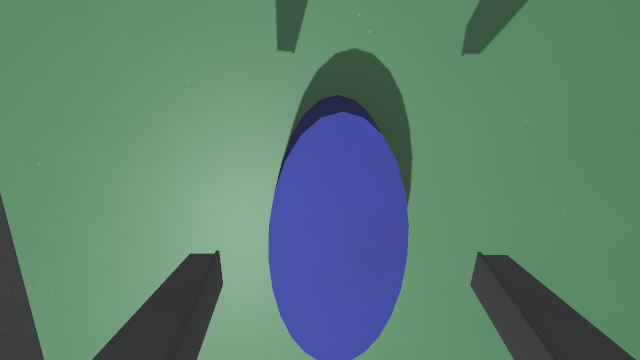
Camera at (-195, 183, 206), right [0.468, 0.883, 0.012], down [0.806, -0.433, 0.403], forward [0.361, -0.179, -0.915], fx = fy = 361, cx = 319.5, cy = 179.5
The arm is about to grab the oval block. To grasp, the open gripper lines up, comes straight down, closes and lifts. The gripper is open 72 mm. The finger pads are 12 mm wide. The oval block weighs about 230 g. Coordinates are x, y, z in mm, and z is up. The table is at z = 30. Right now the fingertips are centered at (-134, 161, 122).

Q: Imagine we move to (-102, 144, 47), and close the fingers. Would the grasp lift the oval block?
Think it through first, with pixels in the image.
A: Open fingertips: (264, 232) and (404, 233)
Their height above the table: 17 mm
Way in: clear.
The fingers overlap it by 18 mm from their tips.
Width at the pads: 65 mm
Once gripped, the pads press on it head-on.
Weight: about 230 g
Center of mass: (335, 238), 4 mm horizontally from the middle of where it's gripped
The pads can hold that.
Answer: Yes.
